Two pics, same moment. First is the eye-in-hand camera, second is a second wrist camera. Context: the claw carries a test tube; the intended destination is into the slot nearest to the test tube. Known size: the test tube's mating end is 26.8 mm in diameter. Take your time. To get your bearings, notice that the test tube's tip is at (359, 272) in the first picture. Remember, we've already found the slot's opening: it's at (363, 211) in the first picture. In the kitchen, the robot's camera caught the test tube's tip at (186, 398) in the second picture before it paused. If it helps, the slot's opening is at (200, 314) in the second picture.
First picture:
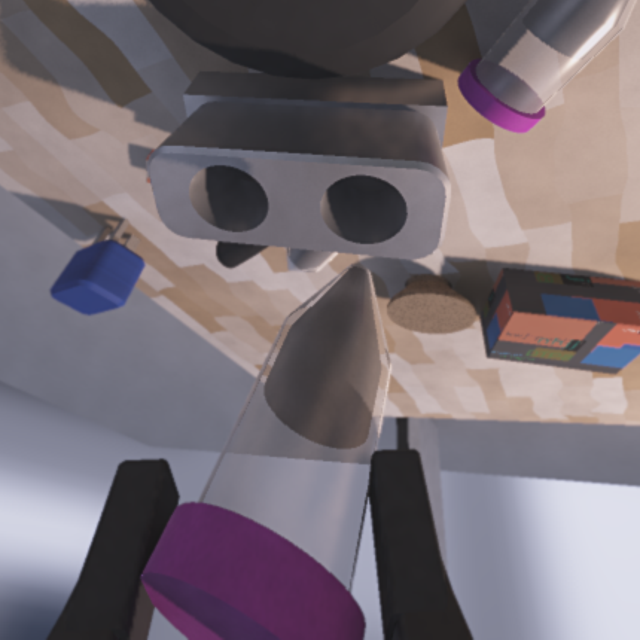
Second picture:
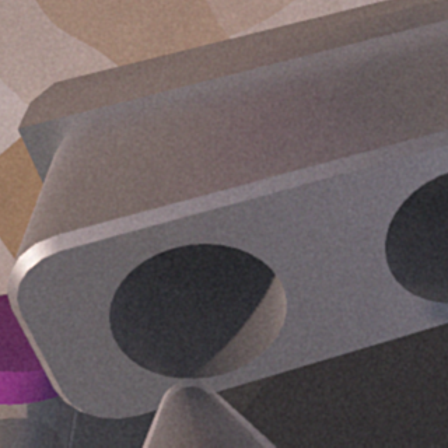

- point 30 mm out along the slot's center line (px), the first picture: (357, 286)
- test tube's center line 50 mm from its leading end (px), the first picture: (289, 488)
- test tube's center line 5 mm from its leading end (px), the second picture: (191, 426)
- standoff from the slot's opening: 21.4 mm
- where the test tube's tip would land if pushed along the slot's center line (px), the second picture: (192, 295)
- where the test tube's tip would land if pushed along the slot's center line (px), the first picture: (362, 221)
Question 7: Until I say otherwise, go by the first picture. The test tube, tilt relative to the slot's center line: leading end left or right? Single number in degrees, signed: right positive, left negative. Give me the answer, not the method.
11
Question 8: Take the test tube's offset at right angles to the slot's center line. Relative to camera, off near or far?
Far
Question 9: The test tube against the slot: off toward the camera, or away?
away
